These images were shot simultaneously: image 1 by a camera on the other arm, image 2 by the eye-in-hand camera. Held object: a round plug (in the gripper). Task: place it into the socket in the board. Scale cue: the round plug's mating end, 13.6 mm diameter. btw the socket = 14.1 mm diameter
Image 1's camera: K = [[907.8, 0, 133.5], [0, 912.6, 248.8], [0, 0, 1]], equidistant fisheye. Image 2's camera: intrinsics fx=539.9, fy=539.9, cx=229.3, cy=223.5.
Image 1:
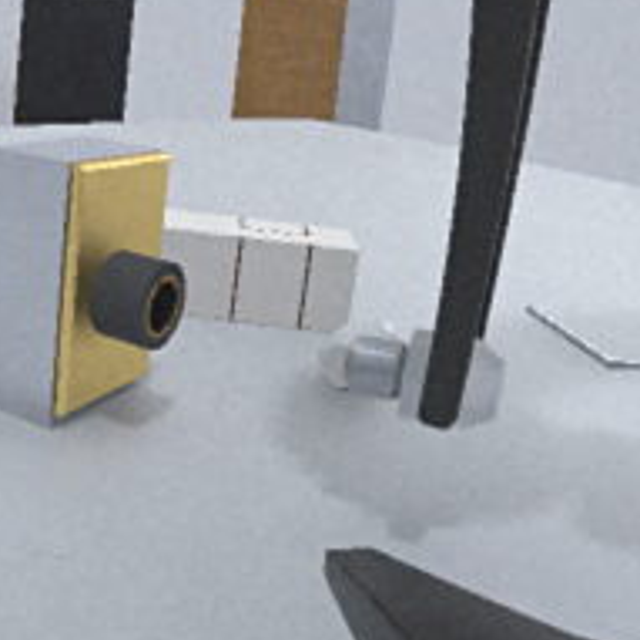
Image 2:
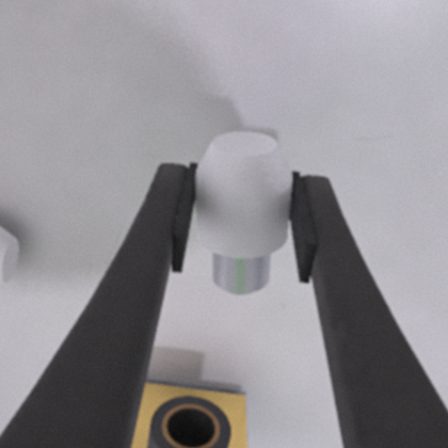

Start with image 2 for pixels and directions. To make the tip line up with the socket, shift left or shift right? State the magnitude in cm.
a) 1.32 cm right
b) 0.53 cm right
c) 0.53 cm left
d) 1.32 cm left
c
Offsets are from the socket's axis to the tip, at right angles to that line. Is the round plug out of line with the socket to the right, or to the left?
right
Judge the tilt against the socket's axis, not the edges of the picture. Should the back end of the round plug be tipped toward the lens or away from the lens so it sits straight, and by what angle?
Away from the lens, 3°
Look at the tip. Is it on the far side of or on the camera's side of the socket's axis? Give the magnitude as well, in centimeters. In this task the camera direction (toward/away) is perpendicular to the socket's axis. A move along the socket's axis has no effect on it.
camera's side, 0.08 cm
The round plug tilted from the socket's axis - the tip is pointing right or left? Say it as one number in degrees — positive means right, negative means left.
8
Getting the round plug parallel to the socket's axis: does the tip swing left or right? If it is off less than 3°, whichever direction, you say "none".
left
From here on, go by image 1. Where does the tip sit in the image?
x=347, y=361
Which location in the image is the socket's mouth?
x=163, y=306
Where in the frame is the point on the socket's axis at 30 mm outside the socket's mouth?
x=267, y=336
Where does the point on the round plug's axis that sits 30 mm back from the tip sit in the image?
x=476, y=386
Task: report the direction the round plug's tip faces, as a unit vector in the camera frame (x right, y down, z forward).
[-0.91, -0.16, 0.39]
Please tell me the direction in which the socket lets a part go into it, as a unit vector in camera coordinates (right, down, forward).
[-0.83, -0.21, 0.51]
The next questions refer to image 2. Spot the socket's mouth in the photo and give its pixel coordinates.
x=191, y=427
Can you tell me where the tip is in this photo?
x=240, y=283
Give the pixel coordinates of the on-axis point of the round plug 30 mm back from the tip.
x=243, y=167
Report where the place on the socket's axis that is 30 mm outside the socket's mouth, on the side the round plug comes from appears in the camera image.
x=206, y=347
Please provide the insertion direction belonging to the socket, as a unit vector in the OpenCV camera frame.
[-0.16, 0.86, 0.47]
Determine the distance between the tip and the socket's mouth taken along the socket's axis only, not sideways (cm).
5.26 cm
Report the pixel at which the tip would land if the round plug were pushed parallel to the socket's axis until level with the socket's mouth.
x=208, y=433
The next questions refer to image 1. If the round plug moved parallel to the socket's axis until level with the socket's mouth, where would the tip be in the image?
x=152, y=306
